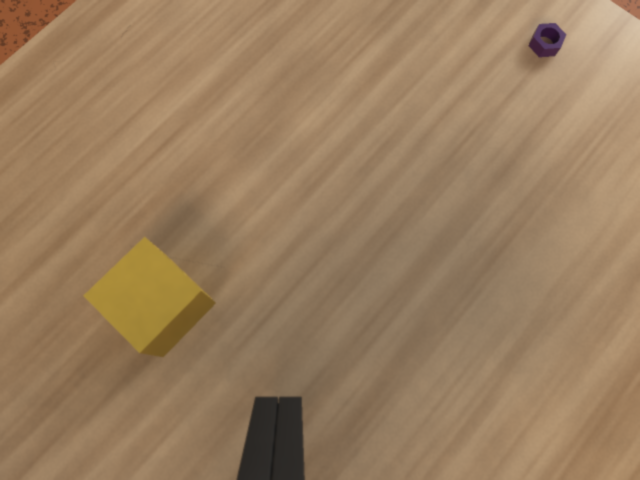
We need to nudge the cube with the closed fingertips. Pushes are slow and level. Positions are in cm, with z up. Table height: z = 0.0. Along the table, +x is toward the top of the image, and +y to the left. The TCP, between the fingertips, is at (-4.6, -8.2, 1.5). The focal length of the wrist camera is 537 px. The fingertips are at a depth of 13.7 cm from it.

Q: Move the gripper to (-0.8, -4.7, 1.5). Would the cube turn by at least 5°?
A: Yes
